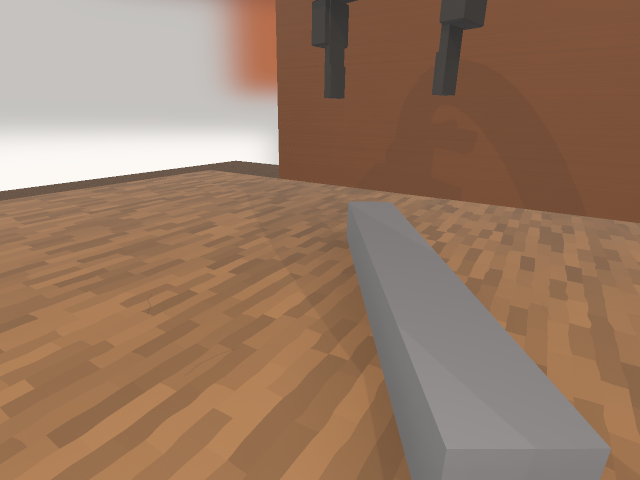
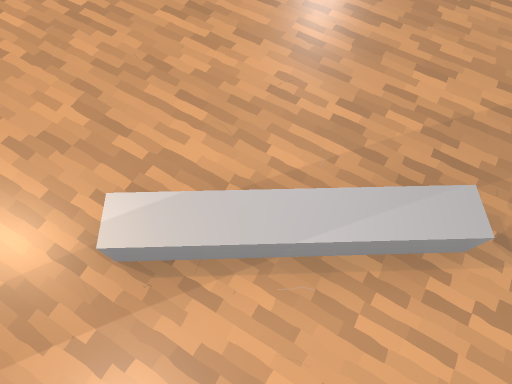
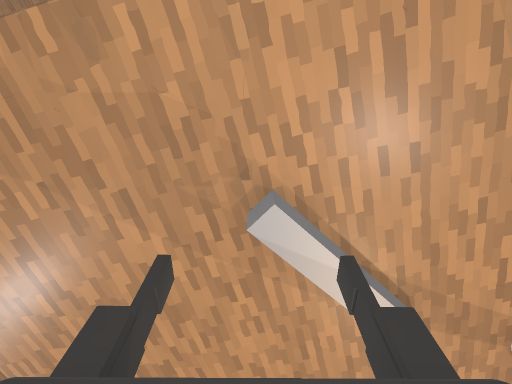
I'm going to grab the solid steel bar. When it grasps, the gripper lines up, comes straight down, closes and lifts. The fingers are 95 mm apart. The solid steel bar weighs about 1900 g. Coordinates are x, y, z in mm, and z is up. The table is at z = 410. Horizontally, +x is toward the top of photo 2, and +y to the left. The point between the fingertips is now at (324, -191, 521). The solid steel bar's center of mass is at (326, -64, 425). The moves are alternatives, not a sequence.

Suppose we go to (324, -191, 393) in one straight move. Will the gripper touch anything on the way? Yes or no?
Yes

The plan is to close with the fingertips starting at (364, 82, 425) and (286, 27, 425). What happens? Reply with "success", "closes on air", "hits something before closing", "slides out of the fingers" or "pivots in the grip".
slides out of the fingers
